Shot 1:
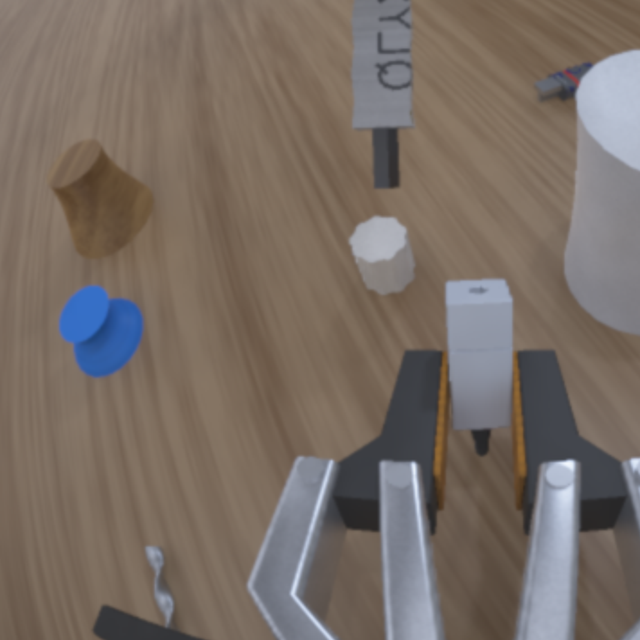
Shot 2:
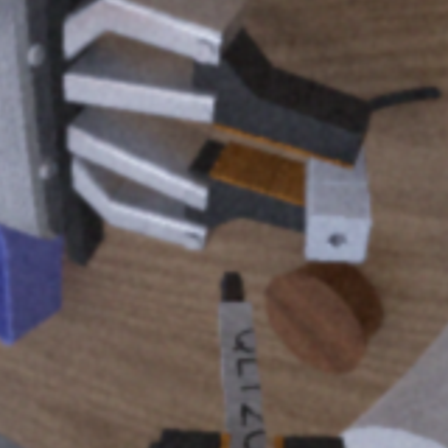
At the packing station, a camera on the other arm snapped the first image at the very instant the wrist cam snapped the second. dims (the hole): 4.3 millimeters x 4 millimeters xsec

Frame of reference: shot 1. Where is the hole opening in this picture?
(477, 289)
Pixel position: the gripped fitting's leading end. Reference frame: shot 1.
(386, 188)
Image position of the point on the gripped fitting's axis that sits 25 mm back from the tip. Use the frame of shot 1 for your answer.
(383, 23)
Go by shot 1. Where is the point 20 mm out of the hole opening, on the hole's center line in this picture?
(475, 189)
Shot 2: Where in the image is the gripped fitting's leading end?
(231, 278)
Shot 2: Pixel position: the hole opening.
(337, 240)
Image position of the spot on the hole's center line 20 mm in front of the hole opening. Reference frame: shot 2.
(339, 319)
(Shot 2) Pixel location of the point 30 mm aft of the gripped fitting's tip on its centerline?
(244, 433)
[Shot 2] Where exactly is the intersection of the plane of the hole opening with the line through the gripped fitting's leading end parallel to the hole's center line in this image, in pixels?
(241, 182)
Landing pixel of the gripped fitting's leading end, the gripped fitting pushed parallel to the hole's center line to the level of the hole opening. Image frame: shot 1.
(396, 335)
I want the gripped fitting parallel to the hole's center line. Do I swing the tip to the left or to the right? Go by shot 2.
Right
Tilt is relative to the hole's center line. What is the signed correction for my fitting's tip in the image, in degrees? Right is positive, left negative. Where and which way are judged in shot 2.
7.8°
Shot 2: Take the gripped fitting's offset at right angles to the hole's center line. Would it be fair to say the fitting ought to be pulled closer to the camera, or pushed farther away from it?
pushed
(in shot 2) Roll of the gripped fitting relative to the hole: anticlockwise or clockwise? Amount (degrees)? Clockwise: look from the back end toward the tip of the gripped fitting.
Unclear from this view: somewhere between 25.0 degrees clockwise and 8.0 degrees anticlockwise. I'd look again from closer, or from another side.
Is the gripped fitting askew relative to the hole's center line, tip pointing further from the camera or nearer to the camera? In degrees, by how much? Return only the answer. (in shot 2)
Nearer, 0.1 degrees
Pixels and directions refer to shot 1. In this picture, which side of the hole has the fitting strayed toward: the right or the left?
It has strayed toward the left.
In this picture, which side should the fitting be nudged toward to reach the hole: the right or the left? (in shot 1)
It should be nudged toward the right.
